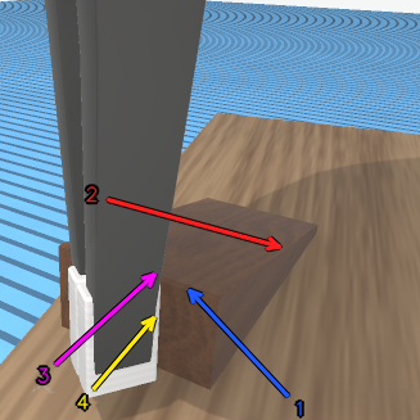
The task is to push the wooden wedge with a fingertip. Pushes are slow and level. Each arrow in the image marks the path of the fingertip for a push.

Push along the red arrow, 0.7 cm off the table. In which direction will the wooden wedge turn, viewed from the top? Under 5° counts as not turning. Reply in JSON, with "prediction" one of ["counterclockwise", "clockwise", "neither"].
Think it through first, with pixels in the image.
The push goes from [108, 199] to [278, 246].
In the image, it goes mostly right.
The center of mass is at [193, 266].
The push's line passes above the center of mass.
Pushing right, above the center of mass, turns it clockwise.
Answer: {"prediction": "clockwise"}
